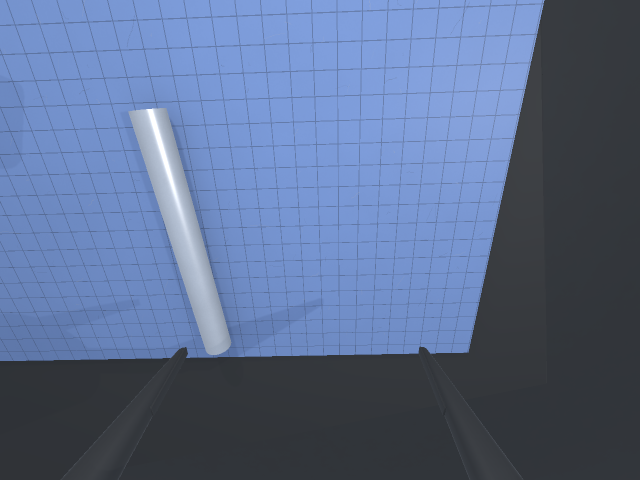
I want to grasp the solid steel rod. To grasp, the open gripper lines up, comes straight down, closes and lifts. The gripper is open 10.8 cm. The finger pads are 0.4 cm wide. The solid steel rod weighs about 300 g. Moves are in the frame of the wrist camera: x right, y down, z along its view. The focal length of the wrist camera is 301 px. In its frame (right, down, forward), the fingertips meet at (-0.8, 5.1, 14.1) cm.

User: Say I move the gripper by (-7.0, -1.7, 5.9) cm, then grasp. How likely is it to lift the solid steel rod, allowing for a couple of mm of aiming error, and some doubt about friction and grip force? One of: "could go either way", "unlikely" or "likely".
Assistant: likely

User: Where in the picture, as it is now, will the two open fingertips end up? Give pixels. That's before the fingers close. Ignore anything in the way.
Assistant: (121, 292) and (284, 291)

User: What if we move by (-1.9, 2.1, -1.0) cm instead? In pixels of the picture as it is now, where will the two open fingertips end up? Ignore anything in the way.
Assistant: (134, 407) and (382, 407)
